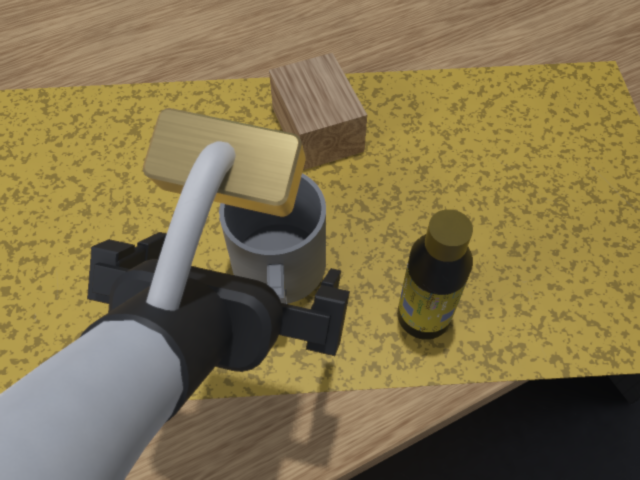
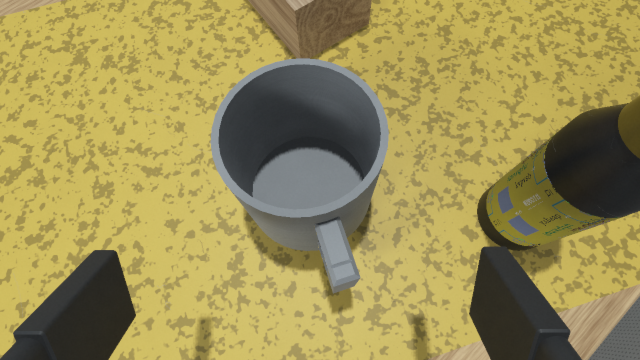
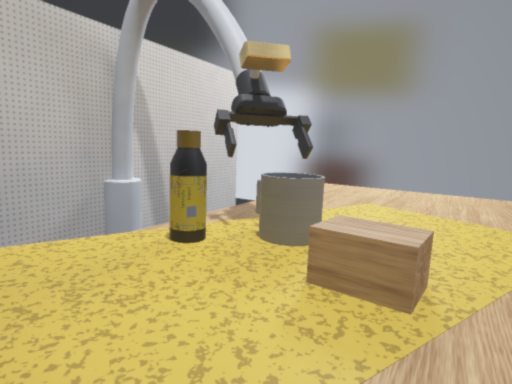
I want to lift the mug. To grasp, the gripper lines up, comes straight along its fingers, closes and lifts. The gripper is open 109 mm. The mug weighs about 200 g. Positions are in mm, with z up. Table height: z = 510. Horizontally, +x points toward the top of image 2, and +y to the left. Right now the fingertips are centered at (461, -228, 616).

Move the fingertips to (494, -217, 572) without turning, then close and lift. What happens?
It's held firmly, and lifts cleanly.

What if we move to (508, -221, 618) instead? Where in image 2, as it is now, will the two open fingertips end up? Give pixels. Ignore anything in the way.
(131, 148) and (435, 142)

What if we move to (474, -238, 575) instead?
(206, 260) and (458, 258)
